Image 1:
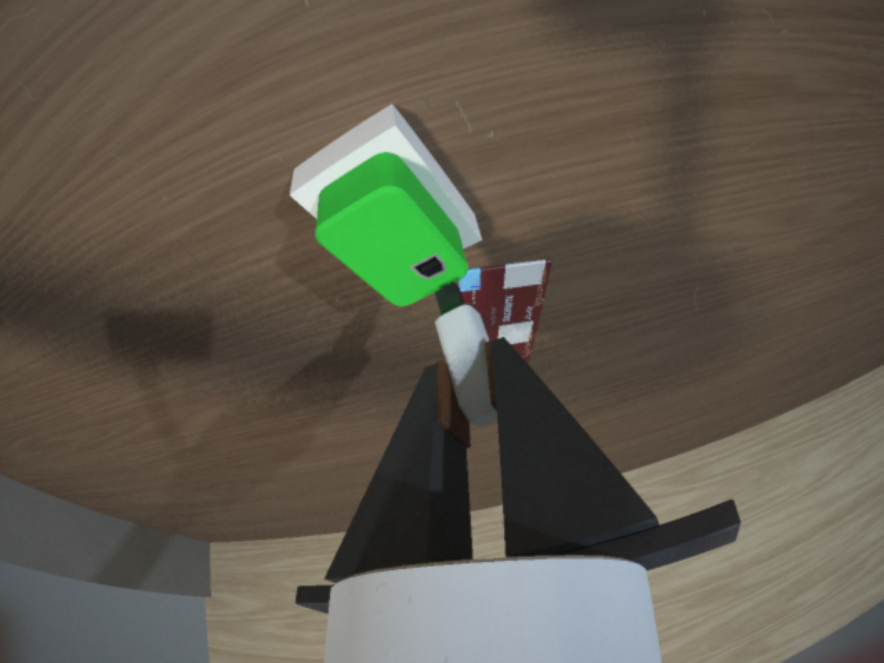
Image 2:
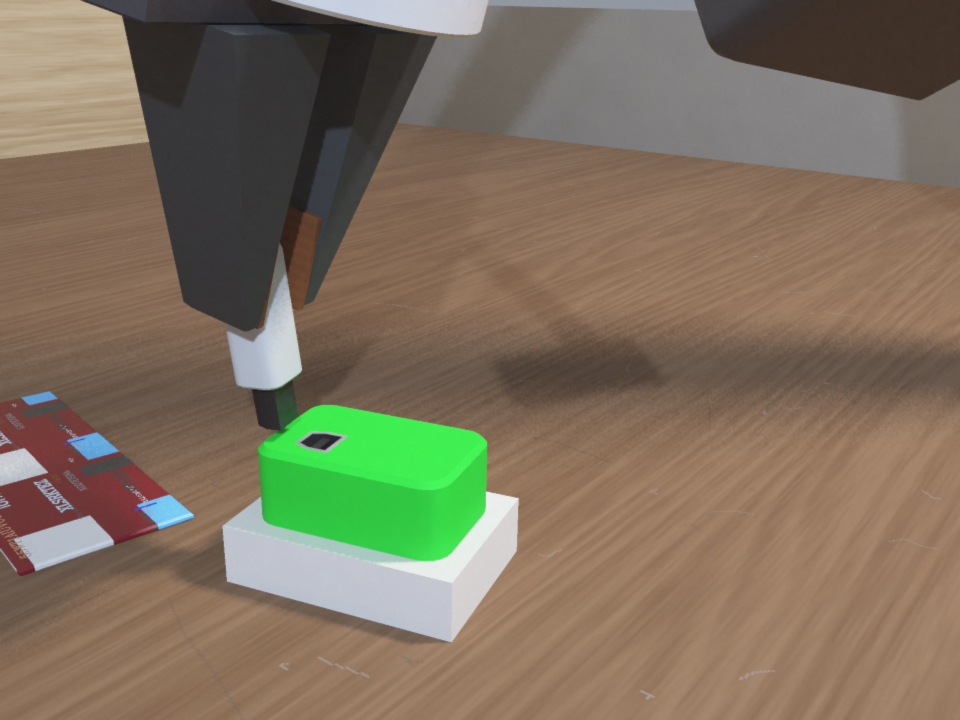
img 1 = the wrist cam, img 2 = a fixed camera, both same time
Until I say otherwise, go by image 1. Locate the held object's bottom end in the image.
(448, 290)

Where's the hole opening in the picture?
(430, 267)

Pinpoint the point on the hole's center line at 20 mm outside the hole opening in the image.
(438, 315)

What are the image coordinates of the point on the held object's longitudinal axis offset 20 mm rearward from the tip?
(463, 337)

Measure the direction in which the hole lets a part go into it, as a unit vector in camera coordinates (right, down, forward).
[-0.15, -0.82, 0.55]

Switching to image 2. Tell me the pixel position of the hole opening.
(320, 440)

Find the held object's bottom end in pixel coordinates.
(277, 422)

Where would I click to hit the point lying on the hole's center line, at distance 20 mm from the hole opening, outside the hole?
(316, 363)

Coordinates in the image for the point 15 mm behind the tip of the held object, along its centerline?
(267, 366)

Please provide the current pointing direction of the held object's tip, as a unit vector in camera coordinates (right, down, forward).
[0.08, 0.92, 0.38]

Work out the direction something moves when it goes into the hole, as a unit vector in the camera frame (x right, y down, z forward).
[-0.02, 0.94, 0.35]

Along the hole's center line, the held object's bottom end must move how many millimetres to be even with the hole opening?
2.7 mm

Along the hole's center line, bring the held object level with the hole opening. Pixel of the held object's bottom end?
(278, 432)

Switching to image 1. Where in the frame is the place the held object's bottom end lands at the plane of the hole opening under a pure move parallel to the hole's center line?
(447, 284)

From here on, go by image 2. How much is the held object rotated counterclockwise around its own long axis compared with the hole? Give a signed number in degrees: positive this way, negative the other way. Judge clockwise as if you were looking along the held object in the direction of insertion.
0

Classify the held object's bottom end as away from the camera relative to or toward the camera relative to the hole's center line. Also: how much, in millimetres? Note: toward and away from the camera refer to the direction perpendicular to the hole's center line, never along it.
6.2 mm away

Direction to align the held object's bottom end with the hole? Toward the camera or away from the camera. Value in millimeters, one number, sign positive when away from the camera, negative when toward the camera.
-6.2

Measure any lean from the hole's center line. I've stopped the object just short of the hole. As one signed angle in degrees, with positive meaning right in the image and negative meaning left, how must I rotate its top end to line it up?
6°

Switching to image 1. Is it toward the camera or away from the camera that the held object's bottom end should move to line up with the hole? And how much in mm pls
10.7 mm toward

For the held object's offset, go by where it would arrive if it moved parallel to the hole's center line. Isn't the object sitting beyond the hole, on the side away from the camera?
Yes
